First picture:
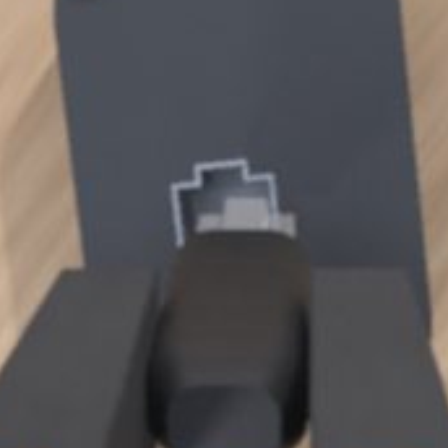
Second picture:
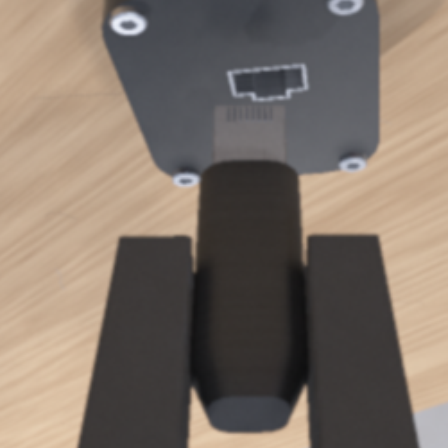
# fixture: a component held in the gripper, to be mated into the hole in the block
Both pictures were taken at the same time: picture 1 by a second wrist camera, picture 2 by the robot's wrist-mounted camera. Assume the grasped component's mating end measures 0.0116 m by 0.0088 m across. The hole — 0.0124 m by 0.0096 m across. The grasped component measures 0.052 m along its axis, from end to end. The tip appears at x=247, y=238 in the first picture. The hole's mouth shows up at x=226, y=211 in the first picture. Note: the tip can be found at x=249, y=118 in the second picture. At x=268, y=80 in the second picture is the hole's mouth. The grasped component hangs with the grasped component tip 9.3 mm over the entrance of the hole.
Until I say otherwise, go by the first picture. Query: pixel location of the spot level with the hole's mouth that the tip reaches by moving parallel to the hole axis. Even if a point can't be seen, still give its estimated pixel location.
x=253, y=234
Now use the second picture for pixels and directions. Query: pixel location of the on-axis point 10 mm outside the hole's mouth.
x=271, y=130
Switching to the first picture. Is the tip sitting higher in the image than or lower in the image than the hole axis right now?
Lower
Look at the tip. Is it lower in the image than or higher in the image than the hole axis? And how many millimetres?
Lower, 3.1 mm
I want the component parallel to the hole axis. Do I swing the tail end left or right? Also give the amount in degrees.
Left, 2 degrees
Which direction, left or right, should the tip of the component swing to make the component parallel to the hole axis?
Right
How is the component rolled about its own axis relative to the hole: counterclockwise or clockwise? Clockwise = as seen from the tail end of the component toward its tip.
Clockwise
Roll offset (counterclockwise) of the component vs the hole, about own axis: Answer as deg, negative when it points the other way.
-7
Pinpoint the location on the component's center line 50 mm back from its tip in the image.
x=225, y=416
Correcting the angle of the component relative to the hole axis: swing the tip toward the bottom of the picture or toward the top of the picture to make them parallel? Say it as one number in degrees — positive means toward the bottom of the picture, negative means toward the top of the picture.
16
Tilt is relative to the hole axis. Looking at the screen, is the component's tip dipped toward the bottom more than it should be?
No
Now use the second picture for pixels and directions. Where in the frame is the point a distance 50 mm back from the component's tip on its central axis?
x=249, y=397
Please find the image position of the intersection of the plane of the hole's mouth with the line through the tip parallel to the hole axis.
x=247, y=71
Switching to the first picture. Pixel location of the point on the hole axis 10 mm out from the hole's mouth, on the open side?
x=218, y=214
